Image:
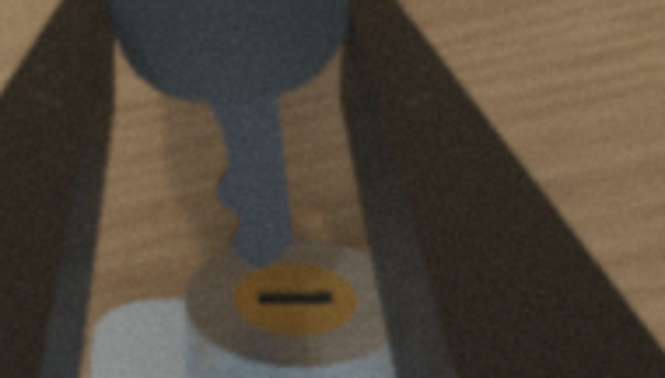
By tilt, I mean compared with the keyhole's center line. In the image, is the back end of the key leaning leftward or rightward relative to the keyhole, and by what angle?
Leftward, 6.9°

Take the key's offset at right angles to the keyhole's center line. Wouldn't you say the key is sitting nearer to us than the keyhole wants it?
Yes

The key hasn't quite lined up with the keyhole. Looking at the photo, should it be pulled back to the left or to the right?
It should be pulled back to the right.

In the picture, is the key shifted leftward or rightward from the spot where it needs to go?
It's shifted leftward.

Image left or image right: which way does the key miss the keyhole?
Image left

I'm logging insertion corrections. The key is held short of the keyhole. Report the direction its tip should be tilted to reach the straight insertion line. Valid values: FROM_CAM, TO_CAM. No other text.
FROM_CAM

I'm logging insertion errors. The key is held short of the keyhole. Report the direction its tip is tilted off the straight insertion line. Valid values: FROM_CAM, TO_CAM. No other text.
TO_CAM

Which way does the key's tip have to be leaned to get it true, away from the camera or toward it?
Away
